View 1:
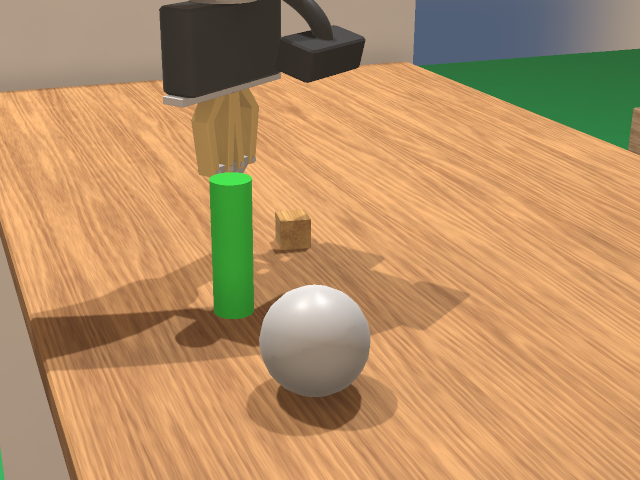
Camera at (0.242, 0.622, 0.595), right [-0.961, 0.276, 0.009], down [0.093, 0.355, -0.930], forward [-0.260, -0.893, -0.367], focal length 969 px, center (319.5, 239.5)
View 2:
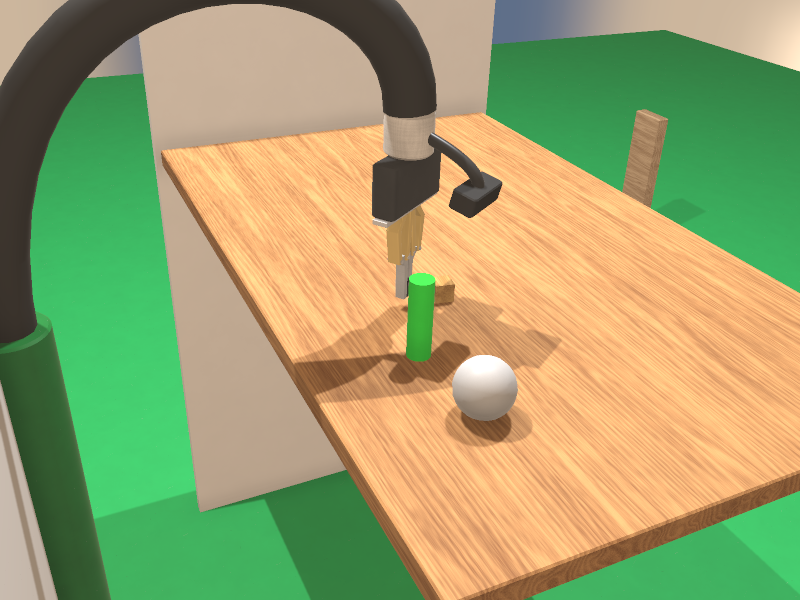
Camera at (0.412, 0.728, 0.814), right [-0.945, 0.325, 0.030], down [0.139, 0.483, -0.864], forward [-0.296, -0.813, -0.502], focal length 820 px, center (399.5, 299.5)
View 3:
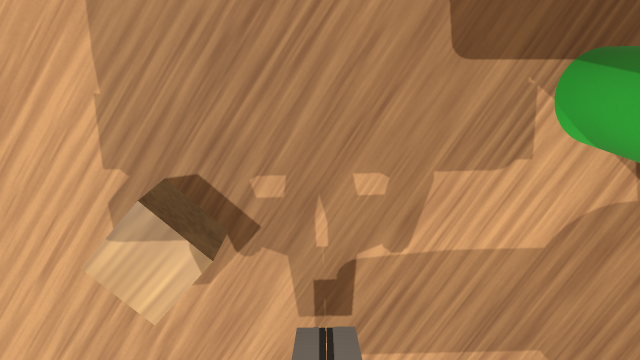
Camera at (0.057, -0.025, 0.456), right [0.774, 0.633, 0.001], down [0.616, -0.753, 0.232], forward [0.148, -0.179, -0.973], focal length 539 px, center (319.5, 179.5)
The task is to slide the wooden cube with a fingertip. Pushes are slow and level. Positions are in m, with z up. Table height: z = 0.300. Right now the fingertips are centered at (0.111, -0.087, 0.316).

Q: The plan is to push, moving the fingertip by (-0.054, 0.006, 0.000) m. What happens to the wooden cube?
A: It slides, and turns counterclockwise by about 55° (seen from above).
